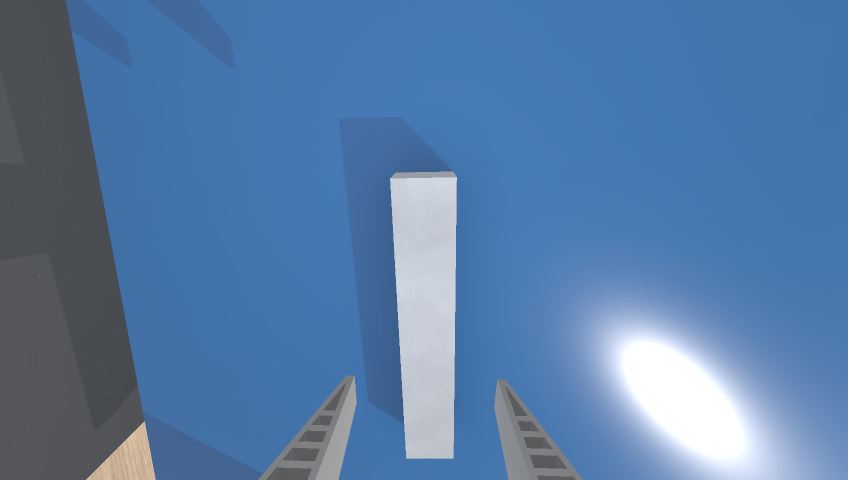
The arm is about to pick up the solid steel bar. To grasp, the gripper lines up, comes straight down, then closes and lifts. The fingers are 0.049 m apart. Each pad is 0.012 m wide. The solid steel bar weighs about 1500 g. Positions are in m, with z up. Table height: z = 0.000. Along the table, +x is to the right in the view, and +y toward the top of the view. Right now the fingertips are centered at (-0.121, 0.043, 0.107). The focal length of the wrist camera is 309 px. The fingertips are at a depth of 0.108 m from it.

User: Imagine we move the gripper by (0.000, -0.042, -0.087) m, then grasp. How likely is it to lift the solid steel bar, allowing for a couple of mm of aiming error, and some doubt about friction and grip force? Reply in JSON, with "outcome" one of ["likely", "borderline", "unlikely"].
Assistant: {"outcome": "borderline"}

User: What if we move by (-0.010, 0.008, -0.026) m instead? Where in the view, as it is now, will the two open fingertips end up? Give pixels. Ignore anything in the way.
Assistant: (345, 325) and (461, 328)

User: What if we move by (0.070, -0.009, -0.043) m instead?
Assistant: (520, 336) and (621, 338)
